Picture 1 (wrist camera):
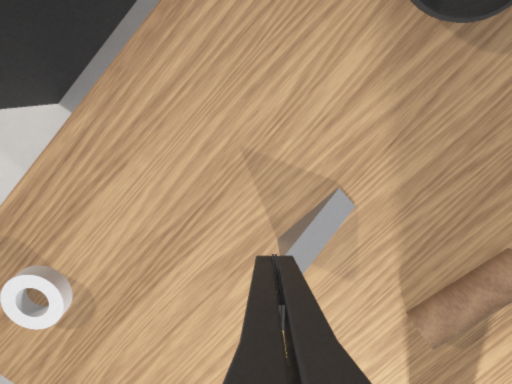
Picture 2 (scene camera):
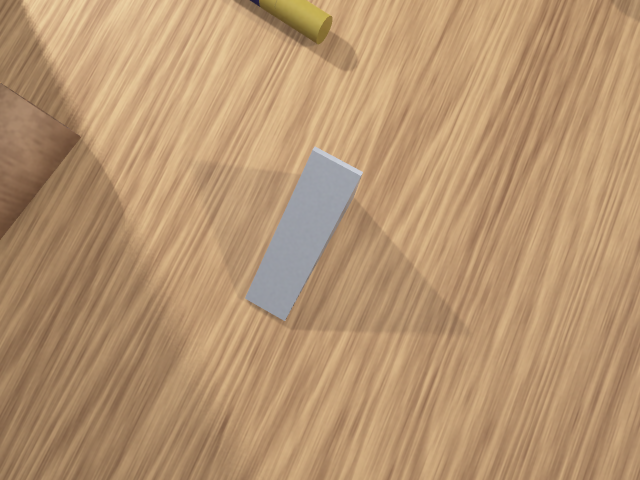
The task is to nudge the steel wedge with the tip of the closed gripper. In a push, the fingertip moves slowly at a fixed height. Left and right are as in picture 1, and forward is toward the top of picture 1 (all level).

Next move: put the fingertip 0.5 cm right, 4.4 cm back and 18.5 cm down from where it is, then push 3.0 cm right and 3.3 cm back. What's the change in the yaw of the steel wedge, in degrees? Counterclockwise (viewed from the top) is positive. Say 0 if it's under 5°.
36
